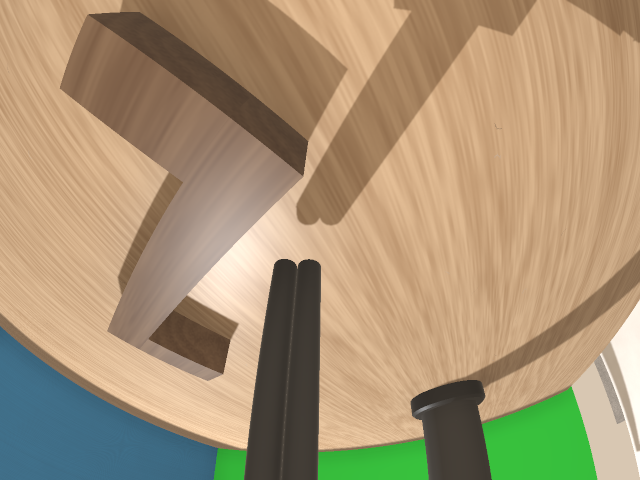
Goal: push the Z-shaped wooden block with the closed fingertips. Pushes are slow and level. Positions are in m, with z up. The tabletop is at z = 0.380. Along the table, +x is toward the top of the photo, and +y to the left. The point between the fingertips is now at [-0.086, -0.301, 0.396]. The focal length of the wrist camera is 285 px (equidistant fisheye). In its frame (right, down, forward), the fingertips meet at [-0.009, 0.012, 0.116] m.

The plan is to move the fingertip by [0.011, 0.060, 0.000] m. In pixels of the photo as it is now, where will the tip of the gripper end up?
[158, 246]

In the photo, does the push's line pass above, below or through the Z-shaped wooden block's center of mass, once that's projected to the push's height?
Above it

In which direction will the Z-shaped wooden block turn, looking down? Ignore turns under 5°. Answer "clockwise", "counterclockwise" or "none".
counterclockwise

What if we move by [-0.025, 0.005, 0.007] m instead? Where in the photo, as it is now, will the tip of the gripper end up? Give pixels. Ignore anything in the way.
[289, 316]

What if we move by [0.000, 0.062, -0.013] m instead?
[174, 245]
